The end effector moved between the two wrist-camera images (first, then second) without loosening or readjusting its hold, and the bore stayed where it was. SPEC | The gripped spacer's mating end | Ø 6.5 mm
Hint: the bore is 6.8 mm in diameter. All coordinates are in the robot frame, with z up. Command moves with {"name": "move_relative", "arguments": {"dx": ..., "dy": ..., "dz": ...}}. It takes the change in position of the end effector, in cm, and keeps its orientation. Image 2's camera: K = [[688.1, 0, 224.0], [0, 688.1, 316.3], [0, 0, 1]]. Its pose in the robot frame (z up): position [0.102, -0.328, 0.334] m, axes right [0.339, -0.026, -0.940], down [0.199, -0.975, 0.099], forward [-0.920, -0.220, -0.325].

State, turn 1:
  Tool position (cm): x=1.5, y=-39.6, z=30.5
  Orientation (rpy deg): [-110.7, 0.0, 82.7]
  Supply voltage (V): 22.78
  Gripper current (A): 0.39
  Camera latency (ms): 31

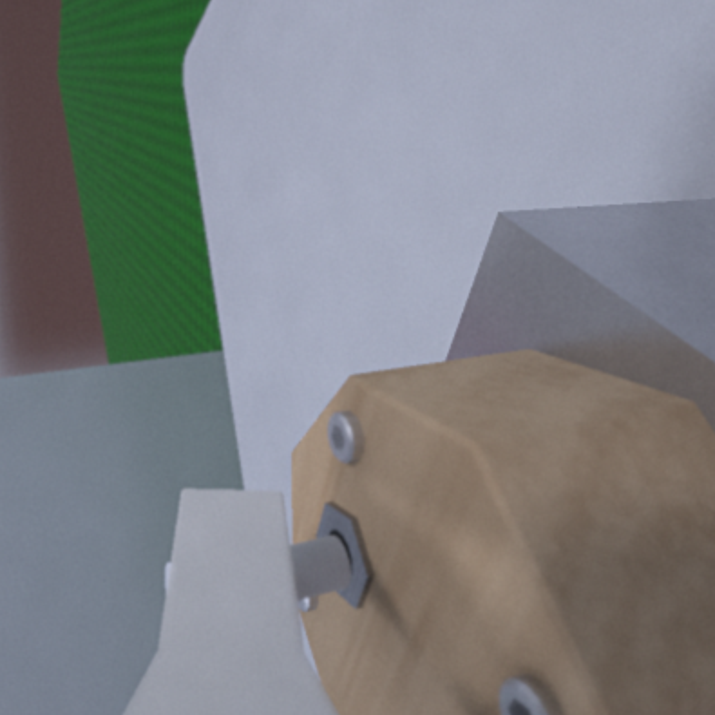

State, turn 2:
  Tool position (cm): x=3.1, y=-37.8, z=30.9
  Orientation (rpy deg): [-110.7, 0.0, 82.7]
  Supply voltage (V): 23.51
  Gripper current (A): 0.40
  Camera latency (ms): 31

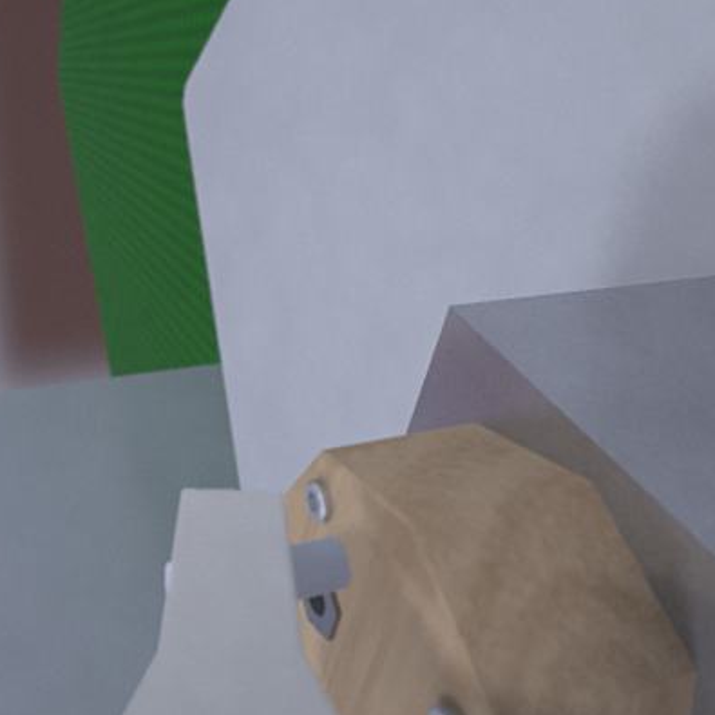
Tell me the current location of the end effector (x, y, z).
x=3.1, y=-37.8, z=30.9
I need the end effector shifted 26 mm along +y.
{"name": "move_relative", "arguments": {"dx": 0.0, "dy": 2.6, "dz": 0.0}}
